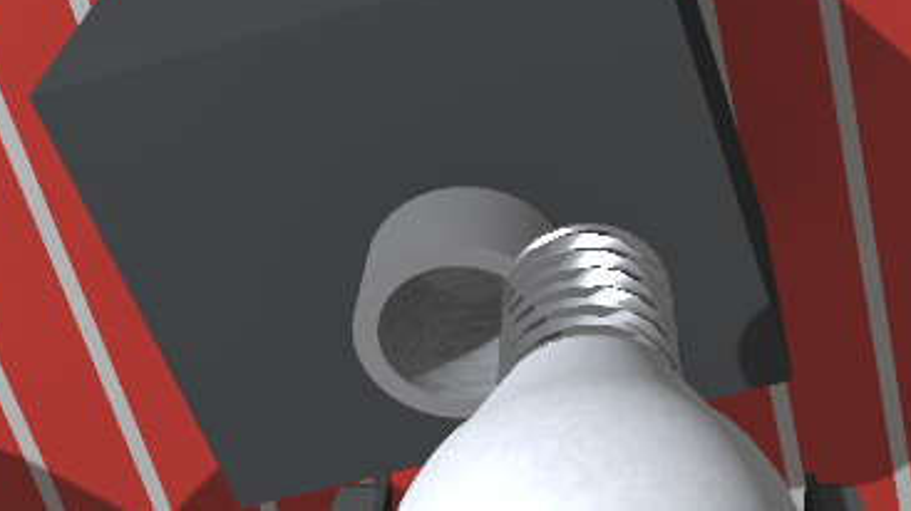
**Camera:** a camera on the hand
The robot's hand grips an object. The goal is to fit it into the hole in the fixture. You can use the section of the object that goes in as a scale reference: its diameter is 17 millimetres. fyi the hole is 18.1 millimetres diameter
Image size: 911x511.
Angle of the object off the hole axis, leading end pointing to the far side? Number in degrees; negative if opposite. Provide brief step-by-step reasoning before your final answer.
If it were straight, the object would be seen about 39° from end-on
It's seen about 38° from end-on
Its back end leans 39 - 38 = 1° to the near side, so its leading end points to the far side
So: 1

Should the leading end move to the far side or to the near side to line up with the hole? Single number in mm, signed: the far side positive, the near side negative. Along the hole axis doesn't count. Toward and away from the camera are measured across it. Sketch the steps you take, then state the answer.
Leading end at (586, 289), hole at (460, 334)
Gap along the axis ≈ 9.1 mm
Pushed straight in, it lands at (587, 232)
Its miss has a component of 109.5 px to the near side
Scale that way ≈ 7.63 px/mm
Offset = 109.5 / 7.63 = 14.4 mm
So: 14.4
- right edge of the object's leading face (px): (663, 293)
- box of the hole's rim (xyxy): [377, 266, 542, 398]
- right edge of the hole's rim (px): (543, 339)
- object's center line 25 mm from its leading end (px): (593, 484)
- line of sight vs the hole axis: 41°
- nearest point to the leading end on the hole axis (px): (452, 395)
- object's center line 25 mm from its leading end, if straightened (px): (583, 488)
